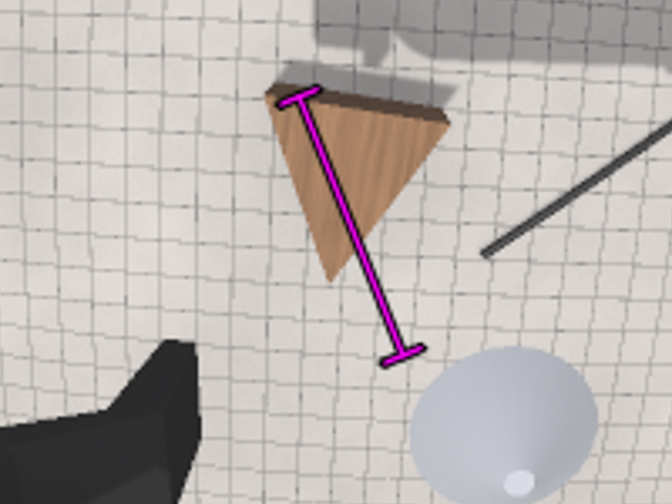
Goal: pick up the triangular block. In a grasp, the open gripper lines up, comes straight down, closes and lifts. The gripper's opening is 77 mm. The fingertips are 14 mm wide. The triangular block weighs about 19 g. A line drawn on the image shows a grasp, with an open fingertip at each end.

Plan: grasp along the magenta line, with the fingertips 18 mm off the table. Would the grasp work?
No
